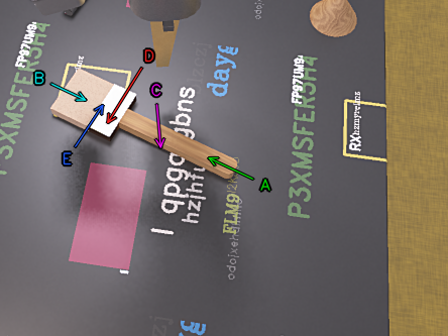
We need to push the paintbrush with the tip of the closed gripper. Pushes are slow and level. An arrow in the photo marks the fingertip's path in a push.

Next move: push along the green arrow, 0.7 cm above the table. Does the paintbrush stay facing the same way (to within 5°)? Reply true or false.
true
